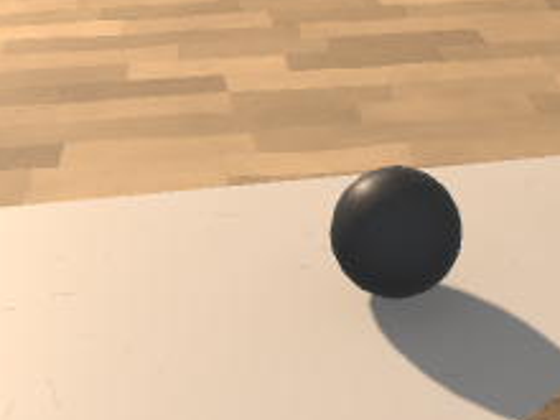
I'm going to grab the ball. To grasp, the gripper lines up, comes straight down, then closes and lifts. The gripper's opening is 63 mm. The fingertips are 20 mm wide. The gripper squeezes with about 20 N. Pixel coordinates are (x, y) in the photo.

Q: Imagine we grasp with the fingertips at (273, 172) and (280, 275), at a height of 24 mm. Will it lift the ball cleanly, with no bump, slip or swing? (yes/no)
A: no
